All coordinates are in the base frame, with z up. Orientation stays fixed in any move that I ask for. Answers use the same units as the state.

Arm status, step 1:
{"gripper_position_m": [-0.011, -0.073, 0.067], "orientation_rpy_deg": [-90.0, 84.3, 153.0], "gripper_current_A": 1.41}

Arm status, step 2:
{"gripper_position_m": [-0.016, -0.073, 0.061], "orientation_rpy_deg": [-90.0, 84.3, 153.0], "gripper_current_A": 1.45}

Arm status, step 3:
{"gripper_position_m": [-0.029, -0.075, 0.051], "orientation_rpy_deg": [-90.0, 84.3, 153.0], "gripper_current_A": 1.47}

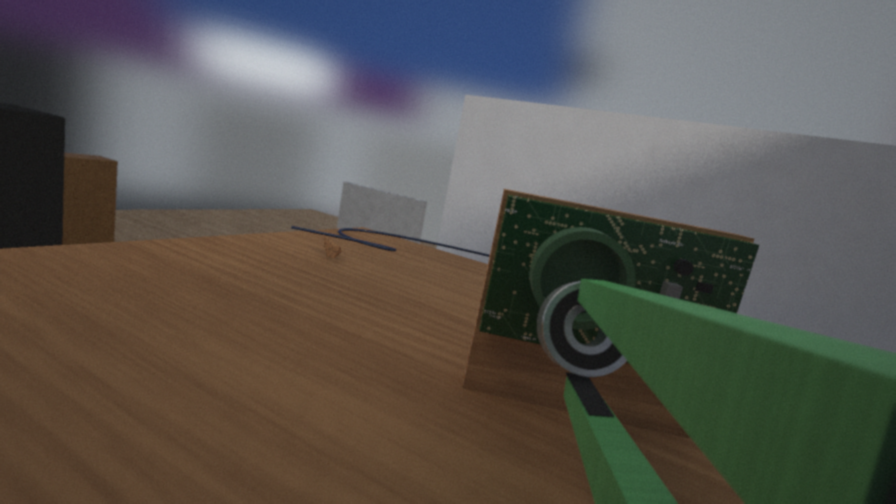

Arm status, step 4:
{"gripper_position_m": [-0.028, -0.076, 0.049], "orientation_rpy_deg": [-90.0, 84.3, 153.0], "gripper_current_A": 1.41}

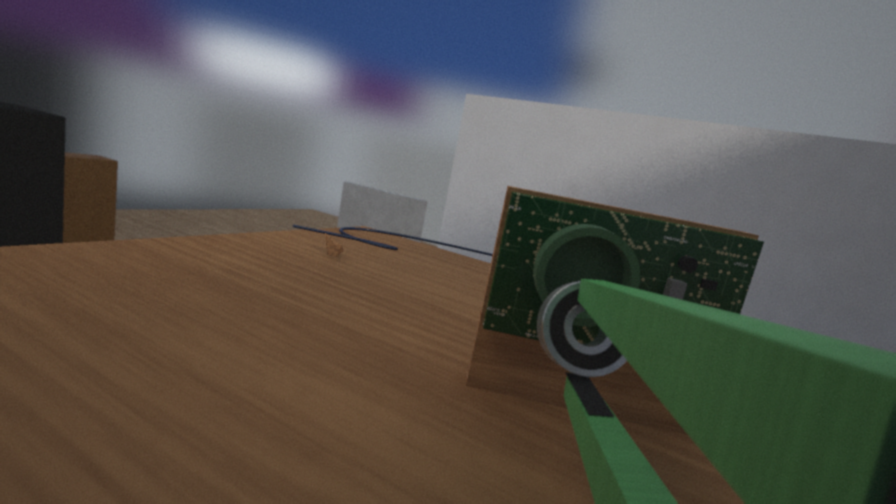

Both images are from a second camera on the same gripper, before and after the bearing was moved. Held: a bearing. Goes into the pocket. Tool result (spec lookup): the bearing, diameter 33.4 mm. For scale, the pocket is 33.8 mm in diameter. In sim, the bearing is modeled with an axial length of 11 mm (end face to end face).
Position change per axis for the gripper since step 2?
[-0.012, -0.003, -0.012]
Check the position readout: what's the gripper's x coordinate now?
-0.028 m
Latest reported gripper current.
1.41 A
